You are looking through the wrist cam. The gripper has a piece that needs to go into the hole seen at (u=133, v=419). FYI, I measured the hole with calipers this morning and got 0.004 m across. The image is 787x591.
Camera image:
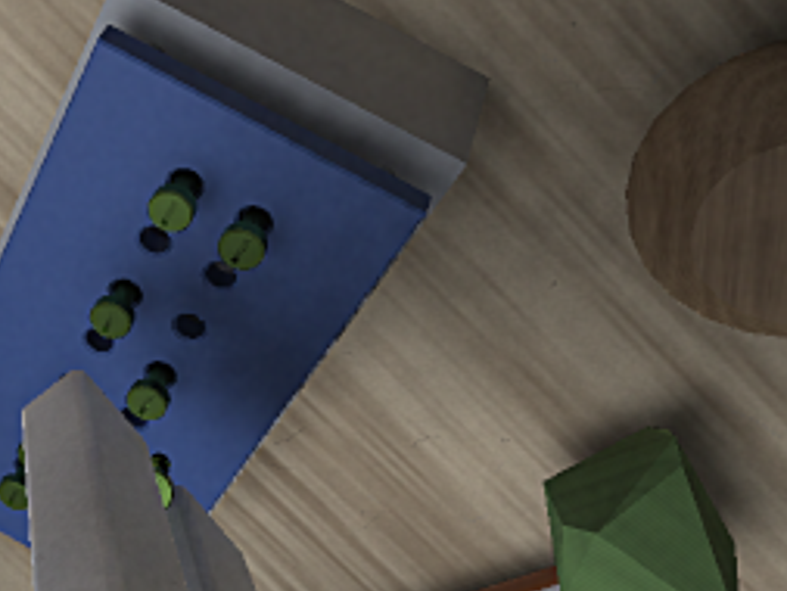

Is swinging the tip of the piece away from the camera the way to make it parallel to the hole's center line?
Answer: No
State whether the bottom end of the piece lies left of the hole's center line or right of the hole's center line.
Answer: Right
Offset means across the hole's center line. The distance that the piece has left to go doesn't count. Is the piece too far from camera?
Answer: No
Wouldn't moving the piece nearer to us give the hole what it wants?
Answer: No
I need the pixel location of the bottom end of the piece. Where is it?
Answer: (159, 463)
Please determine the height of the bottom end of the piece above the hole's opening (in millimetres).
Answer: 16.2 mm
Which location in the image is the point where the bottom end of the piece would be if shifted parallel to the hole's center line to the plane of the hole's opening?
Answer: (192, 388)
